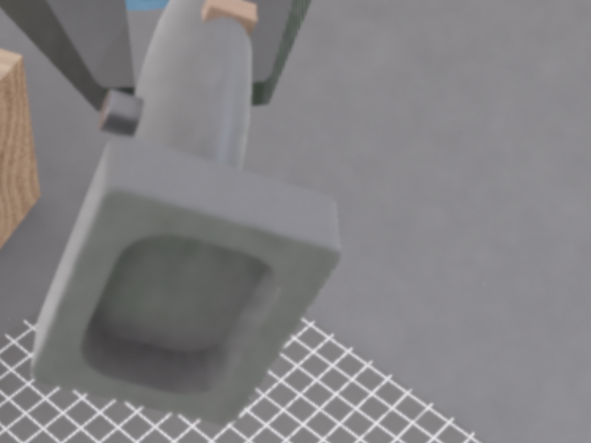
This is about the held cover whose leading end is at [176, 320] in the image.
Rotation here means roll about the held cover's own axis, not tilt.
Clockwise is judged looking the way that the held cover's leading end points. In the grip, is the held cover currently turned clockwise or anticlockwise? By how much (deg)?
18° anticlockwise

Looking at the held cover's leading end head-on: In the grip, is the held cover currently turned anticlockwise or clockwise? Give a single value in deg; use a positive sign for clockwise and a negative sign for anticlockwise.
18

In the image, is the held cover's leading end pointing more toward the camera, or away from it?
Toward

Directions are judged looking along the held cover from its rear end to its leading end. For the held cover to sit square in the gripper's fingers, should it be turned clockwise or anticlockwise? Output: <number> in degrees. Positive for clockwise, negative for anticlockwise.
18
